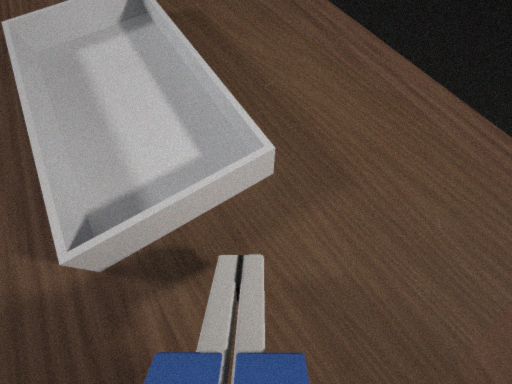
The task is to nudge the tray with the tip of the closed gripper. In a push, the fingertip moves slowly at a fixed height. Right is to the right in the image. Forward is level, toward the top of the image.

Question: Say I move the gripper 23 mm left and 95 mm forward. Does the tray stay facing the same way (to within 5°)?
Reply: No.

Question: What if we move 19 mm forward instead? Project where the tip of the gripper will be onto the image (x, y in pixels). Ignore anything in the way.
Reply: [242, 225]

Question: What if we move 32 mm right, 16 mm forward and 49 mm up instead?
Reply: [337, 183]

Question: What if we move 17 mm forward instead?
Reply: [242, 228]
